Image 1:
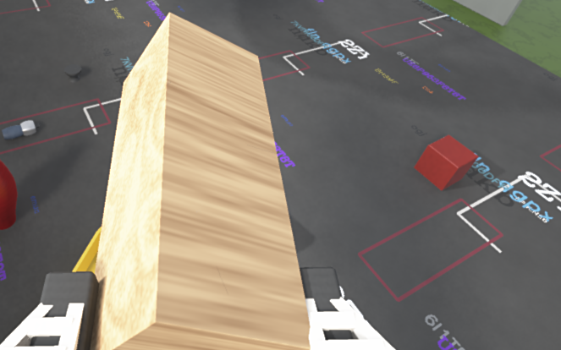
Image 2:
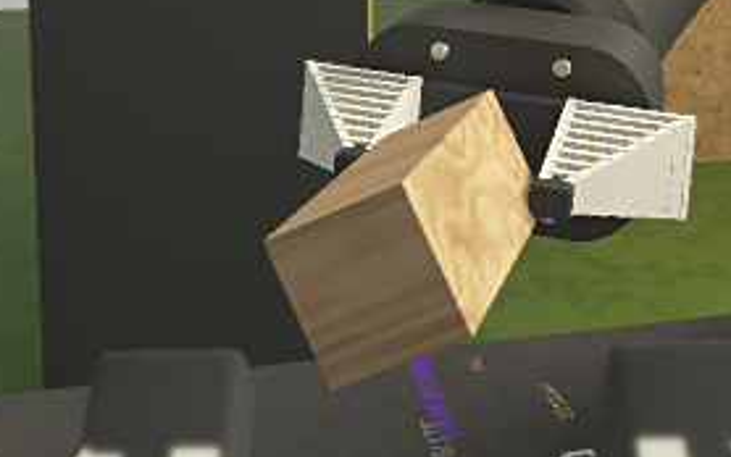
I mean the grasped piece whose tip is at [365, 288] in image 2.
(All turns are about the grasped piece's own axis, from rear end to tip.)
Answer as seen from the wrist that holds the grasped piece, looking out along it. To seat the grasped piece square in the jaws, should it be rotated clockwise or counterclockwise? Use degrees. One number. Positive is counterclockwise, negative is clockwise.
31
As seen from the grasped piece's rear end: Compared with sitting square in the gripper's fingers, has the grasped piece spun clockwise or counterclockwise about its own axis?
clockwise
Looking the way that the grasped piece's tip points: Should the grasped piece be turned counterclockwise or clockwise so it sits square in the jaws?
counterclockwise
